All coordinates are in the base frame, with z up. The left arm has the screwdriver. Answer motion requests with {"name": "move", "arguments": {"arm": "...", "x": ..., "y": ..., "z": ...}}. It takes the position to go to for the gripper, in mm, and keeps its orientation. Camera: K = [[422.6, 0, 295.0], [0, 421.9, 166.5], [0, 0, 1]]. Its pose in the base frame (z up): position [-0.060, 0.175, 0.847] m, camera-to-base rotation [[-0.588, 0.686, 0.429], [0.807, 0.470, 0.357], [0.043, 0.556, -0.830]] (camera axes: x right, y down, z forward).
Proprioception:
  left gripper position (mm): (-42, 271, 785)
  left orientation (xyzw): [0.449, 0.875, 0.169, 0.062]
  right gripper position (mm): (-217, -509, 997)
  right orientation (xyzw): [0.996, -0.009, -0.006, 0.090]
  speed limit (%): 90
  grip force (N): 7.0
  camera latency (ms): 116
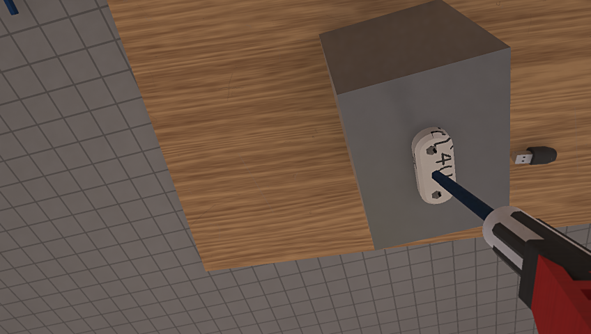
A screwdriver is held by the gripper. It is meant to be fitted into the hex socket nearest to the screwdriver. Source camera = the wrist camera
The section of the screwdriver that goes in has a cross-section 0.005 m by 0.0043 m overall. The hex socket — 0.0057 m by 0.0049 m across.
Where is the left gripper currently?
(-42, 271, 785)
